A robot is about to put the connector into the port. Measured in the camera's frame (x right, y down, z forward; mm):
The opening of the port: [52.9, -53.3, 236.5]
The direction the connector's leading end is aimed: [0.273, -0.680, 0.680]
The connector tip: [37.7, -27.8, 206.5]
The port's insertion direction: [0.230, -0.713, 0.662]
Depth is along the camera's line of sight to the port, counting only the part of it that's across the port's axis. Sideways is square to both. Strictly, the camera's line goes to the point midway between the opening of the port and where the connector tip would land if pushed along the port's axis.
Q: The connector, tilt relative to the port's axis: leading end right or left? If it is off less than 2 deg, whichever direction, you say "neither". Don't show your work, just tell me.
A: Right
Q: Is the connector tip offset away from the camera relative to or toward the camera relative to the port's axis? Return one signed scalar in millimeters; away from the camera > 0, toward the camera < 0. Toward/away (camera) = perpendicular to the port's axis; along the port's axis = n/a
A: -5
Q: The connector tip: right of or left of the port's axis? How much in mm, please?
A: Left, 6 mm
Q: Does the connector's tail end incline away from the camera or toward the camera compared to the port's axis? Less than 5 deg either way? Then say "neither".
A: neither
